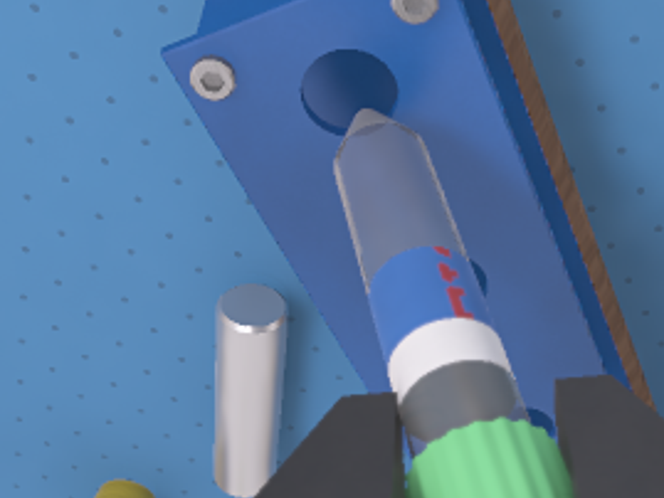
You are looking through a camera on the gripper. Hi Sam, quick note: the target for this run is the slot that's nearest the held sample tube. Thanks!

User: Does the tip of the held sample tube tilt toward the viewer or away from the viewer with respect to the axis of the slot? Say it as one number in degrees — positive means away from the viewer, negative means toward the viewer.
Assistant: -1

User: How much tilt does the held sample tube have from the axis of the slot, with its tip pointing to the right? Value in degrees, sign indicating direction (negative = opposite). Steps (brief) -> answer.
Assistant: Tip at (366, 118)
50 mm back along its center line: (441, 350)
If it were straight, that would be at (358, 346)
The difference has a component of 83.7 px to the right
At about 8.73 px/mm, that's 83.7 / 8.73 = 9.6 mm
Its tail end leans asin(9.6 / 50) = 11° that way, so its tip points to the left
Answer: -11

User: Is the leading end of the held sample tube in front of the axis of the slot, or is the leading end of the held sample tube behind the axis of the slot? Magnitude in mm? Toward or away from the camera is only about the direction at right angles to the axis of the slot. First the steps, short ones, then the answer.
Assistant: Tip at (366, 118), slot at (349, 94)
Gap along the axis ≈ 0.5 mm
Pushed straight in, it lands at (366, 116)
Its miss has a component of 21.0 px away from the viewer
Scale that way ≈ 6.12 px/mm
Offset = 21.0 / 6.12 = 3.4 mm
Answer: 3.4 mm behind

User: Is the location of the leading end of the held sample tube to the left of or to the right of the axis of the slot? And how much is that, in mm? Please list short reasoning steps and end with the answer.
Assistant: Tip at (366, 118), slot at (349, 94)
Gap along the axis ≈ 0.5 mm
Pushed straight in, it lands at (366, 116)
Its miss has a component of 17.7 px to the right
Scale that way ≈ 6.88 px/mm
Offset = 17.7 / 6.88 = 2.6 mm
Answer: 2.6 mm right

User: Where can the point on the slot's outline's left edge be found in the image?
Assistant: (300, 90)

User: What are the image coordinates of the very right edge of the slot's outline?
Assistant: (398, 97)

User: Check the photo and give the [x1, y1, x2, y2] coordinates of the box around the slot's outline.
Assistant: [300, 48, 398, 137]

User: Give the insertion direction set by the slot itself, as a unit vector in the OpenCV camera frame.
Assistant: [-0.04, -0.69, 0.72]

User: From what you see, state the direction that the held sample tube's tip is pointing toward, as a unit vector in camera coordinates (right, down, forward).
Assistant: [-0.23, -0.70, 0.68]
